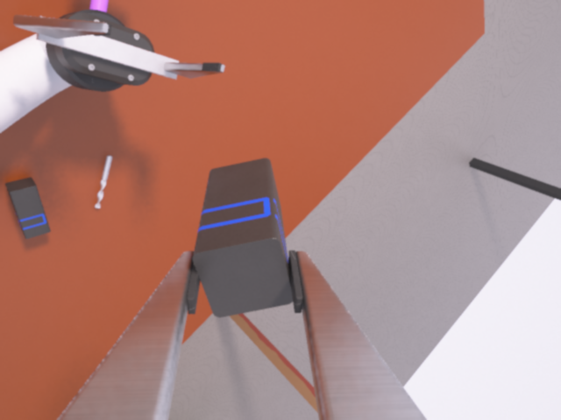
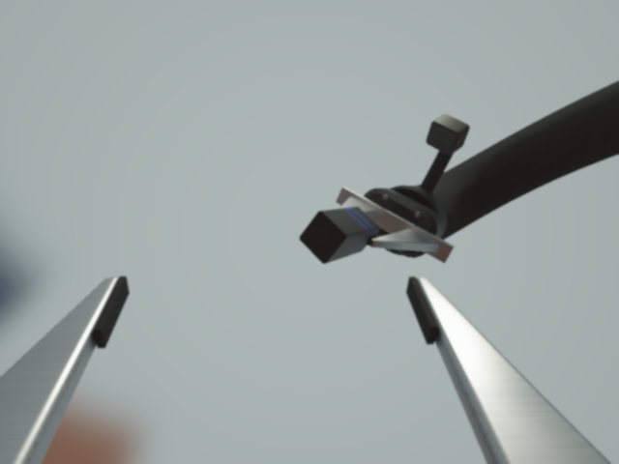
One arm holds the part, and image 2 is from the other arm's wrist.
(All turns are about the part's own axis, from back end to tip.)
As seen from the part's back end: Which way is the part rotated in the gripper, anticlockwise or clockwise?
Anticlockwise
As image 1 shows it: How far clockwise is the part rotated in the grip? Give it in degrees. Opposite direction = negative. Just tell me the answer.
-14
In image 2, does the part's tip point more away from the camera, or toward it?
Toward
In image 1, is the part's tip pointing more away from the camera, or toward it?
Away
